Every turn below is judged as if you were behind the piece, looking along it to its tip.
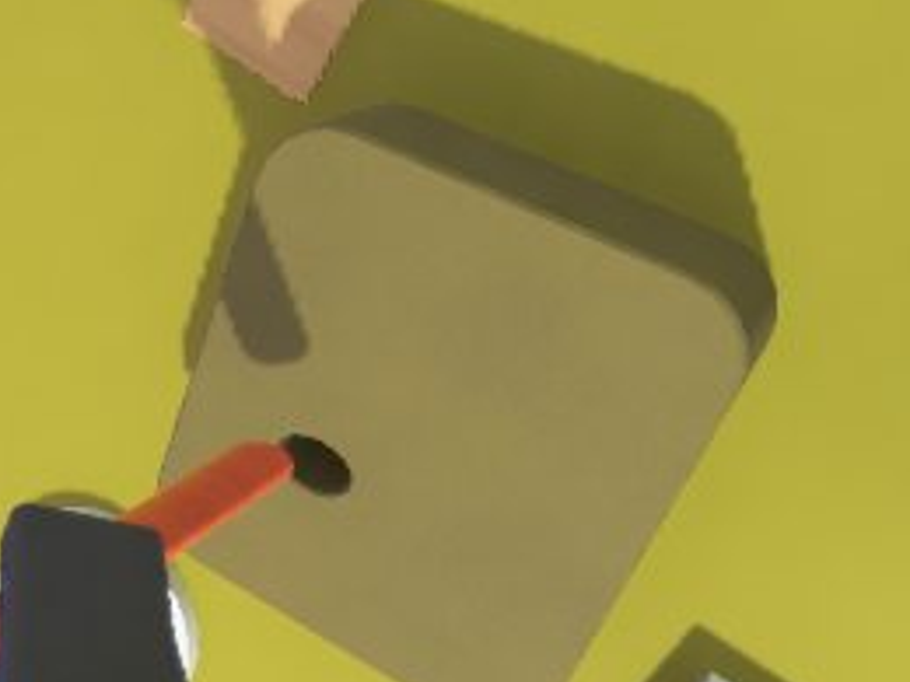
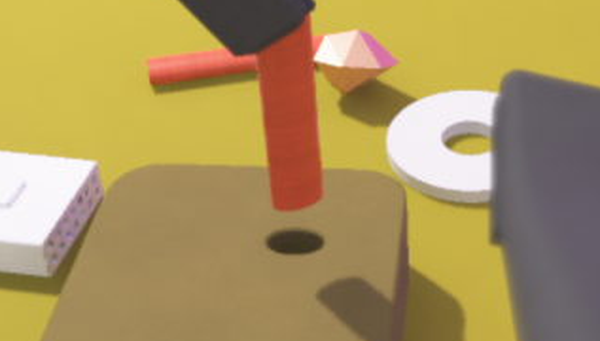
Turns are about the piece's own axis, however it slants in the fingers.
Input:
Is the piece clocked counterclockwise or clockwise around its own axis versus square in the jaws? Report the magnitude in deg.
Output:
30 degrees counterclockwise
